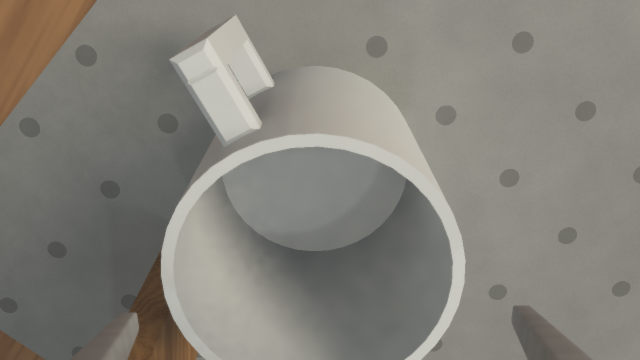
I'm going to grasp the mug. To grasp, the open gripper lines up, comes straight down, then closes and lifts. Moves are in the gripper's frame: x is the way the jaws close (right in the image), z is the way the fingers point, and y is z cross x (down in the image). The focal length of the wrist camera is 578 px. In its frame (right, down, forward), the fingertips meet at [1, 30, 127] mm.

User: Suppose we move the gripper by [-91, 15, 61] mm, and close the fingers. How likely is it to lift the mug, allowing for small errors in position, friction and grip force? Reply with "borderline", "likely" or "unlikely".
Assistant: unlikely
